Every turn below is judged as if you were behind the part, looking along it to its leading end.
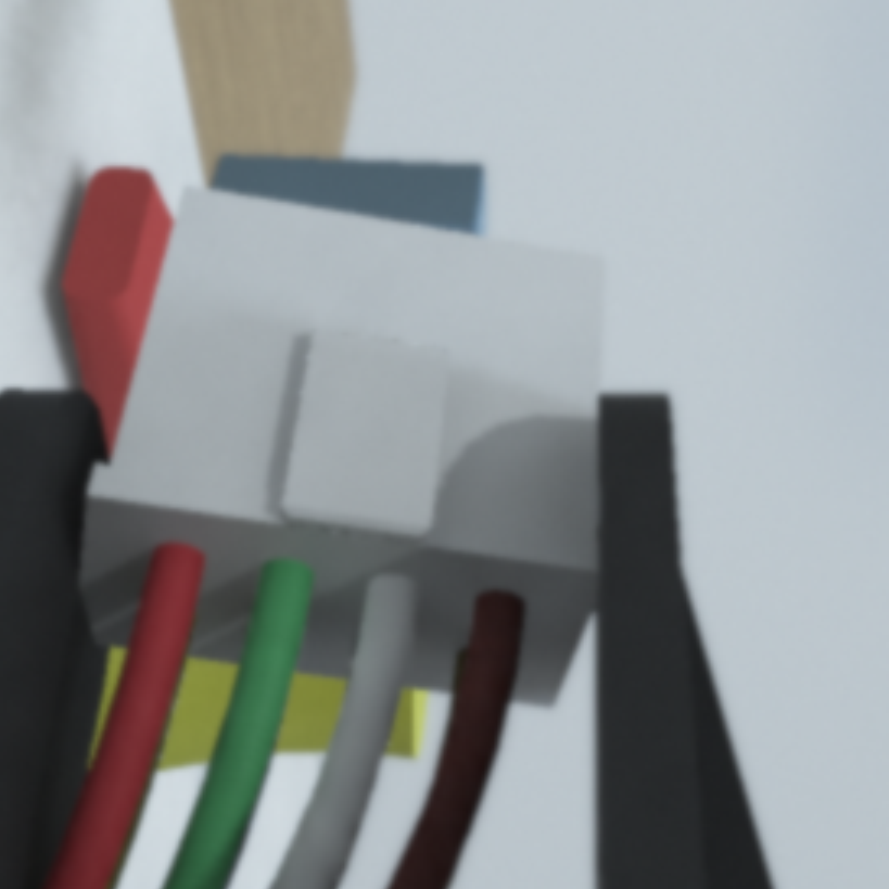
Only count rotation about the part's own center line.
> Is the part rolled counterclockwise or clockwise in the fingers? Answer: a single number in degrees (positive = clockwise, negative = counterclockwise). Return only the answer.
11.9
